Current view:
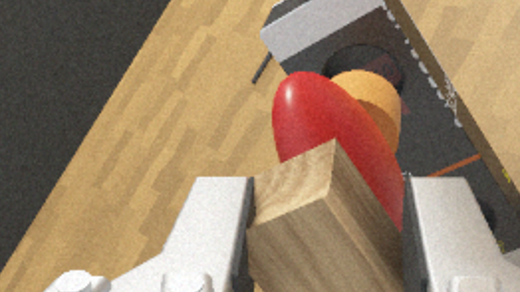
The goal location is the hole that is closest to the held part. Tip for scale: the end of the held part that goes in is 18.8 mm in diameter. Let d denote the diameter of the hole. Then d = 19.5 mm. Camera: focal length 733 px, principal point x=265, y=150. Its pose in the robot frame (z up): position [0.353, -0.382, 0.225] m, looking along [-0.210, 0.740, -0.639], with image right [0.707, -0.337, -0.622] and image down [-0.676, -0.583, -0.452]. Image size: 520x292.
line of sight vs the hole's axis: 27.2°
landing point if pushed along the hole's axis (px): x=364, y=77

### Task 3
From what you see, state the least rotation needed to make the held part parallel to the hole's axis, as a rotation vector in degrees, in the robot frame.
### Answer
[0, 0, 0]

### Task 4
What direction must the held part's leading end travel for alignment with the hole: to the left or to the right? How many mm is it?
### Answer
left, 0.2 mm

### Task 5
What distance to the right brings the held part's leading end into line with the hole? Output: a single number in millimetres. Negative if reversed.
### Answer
-0.2

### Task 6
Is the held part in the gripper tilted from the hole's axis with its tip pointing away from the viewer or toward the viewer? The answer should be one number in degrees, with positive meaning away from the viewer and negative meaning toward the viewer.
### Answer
-0.1

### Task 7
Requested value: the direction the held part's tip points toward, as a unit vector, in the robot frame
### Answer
[0.32, 0.85, -0.41]

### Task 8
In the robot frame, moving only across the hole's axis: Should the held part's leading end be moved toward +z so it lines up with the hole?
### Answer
no

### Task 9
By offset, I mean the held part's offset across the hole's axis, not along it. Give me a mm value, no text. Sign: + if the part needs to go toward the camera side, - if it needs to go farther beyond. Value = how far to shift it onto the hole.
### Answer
-1.8

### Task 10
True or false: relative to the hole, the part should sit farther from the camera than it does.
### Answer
True
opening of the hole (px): x=362, y=83
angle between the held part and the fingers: 7.9°
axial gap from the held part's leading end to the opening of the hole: 14.7 mm
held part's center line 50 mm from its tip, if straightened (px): x=333, y=248
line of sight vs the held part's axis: 29.0°
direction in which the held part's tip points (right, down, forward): [0.20, -0.53, 0.83]
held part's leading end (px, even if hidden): x=359, y=106
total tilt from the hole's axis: 0.4°
